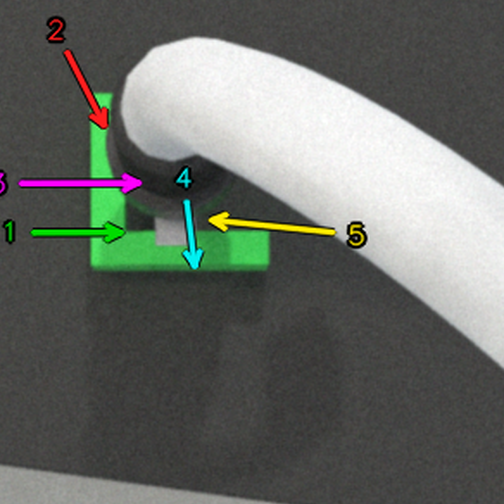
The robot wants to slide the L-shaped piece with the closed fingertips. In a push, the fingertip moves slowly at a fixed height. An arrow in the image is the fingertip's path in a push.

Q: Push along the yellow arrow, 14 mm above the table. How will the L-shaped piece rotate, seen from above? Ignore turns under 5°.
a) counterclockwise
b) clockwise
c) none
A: c
